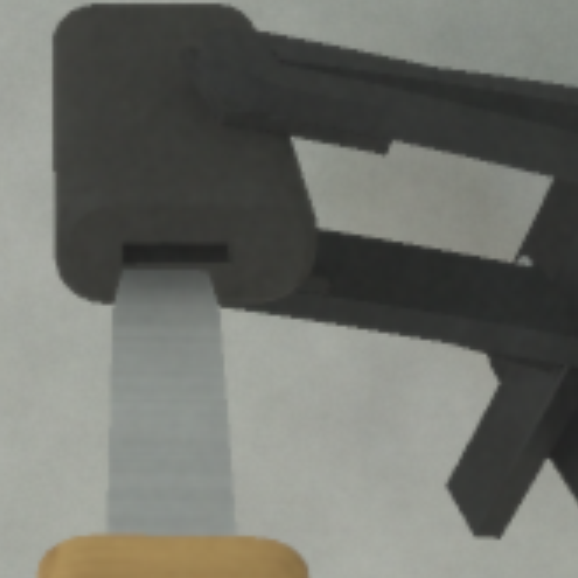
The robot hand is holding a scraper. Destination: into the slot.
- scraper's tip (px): (165, 273)
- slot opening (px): (177, 254)
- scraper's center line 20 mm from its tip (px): (167, 390)
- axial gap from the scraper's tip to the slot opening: 3 mm
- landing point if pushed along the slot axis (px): (162, 255)
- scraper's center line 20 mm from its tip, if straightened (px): (180, 391)

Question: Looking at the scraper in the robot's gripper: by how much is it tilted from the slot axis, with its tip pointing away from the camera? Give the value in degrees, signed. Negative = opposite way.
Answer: 1

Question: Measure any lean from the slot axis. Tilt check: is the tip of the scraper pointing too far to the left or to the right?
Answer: right
